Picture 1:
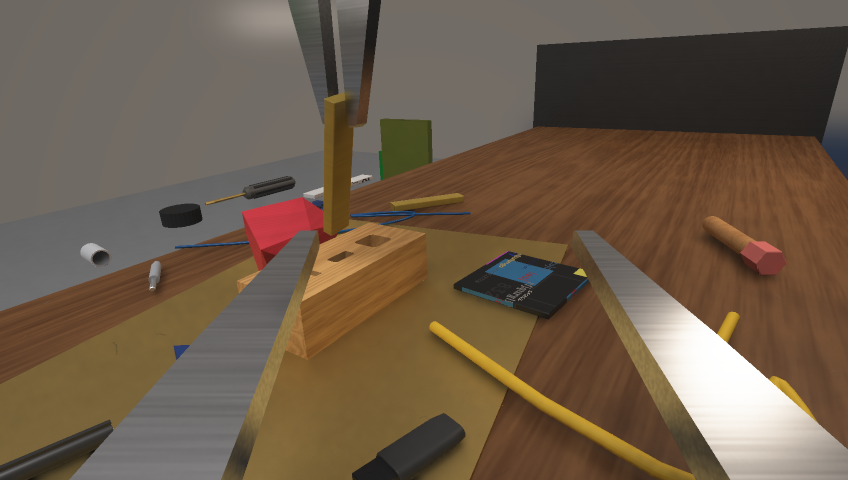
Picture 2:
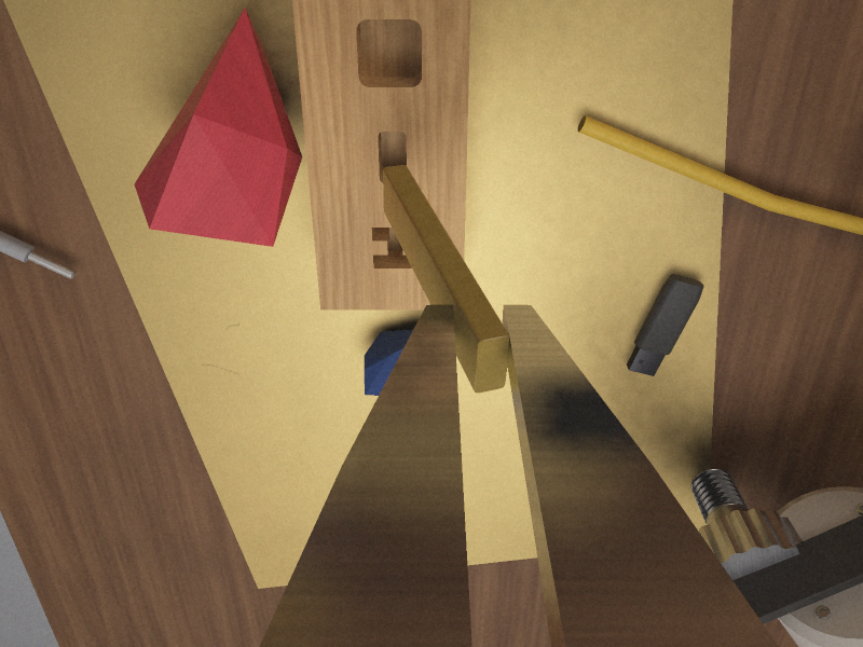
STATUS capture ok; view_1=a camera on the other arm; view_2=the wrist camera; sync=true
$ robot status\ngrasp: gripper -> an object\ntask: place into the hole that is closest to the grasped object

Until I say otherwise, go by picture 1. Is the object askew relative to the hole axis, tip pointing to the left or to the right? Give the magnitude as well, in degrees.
left, 6 deg
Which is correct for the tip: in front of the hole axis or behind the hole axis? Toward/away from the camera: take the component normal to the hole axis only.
in front
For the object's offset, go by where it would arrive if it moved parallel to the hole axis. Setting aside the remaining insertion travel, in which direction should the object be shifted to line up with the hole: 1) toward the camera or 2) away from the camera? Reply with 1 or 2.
2
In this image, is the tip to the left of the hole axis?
yes
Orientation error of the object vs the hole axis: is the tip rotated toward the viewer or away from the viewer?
away
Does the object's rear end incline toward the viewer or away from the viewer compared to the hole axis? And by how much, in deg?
toward, 18 deg
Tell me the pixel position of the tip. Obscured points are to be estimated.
(336, 228)
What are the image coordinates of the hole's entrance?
(340, 256)
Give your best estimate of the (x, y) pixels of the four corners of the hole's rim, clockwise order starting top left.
(326, 259), (345, 250), (355, 253), (336, 262)
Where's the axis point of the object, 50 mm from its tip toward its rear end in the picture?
(338, 153)
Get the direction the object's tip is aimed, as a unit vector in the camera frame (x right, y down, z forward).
[-0.13, 0.78, 0.61]
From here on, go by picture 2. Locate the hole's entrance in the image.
(392, 158)
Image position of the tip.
(395, 189)
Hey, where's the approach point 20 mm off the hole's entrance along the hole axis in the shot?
(389, 179)
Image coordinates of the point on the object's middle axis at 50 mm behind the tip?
(447, 284)
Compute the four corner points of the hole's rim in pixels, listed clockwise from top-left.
(377, 131), (406, 131), (406, 183), (379, 183)
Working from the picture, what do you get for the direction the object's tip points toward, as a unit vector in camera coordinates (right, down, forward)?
[-0.30, -0.61, 0.73]
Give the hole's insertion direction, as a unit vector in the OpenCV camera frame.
[0.00, -0.52, 0.86]
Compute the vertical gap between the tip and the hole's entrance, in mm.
19.9 mm
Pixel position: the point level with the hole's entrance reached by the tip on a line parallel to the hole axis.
(397, 167)
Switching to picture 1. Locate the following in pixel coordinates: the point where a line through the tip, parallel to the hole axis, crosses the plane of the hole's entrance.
(339, 258)
